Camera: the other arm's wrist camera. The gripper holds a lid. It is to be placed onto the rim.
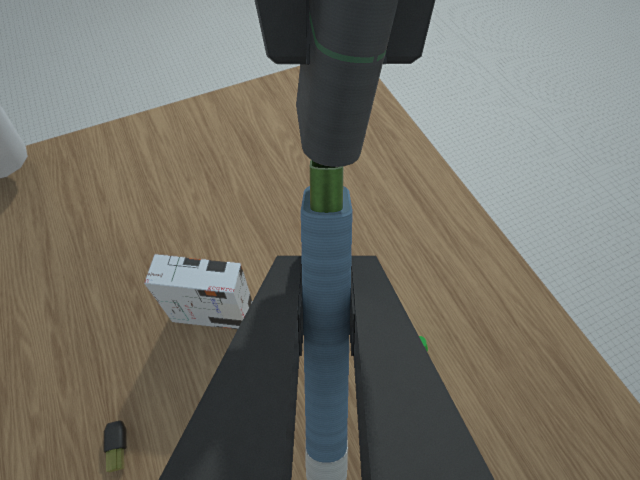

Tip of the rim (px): (326, 158)
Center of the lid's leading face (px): (326, 128)
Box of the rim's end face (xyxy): [309, 149, 343, 169]
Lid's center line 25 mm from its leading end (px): (346, 9)
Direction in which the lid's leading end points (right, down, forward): [-0.14, 0.67, 0.73]
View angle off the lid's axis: 57 deg
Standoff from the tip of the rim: 7.3 mm
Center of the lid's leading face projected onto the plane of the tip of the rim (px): (326, 160)
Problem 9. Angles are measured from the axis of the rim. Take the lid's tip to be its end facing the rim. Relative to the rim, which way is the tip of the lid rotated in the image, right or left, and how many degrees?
Left, 8 degrees
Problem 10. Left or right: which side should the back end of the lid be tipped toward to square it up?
Left
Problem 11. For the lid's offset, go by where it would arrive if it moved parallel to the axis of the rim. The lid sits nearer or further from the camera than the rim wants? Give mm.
Nearer, 2.6 mm.
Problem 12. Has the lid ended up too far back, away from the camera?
No
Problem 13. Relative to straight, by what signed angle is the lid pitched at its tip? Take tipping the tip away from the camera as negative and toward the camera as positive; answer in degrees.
-25°
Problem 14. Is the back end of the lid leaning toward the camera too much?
Yes
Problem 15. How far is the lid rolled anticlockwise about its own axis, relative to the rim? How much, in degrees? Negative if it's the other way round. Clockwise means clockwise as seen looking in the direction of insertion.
9
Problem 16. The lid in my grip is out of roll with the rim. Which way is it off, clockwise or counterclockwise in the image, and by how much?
Counterclockwise, by 9°.
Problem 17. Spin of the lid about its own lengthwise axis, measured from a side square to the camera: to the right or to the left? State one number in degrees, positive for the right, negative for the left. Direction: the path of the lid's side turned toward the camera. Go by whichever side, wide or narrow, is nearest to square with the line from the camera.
12
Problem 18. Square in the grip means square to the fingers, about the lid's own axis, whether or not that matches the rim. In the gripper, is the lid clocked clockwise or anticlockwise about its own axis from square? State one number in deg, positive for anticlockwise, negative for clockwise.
-1
